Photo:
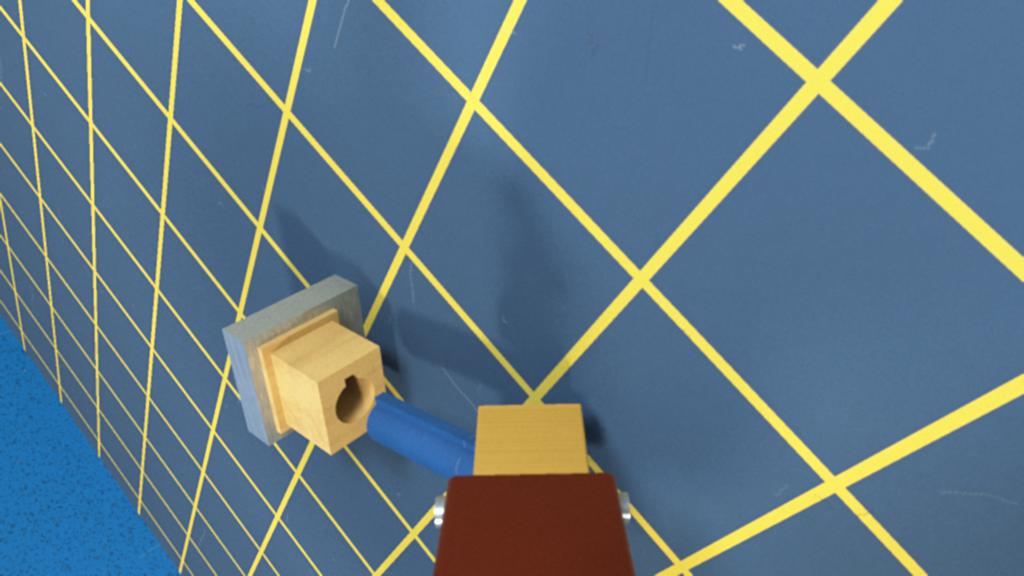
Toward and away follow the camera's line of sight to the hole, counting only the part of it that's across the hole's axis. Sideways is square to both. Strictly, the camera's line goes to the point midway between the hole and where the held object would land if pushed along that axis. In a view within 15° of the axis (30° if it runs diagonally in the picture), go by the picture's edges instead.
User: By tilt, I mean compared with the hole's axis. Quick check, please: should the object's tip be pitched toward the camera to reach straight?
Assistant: Yes
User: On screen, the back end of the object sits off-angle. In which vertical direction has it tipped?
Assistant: Up
